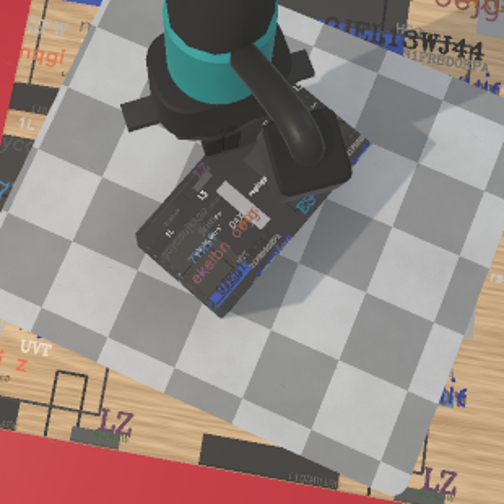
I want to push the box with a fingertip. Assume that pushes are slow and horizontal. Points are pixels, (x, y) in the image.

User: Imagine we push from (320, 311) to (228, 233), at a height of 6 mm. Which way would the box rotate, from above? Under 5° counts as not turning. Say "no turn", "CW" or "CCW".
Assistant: CW
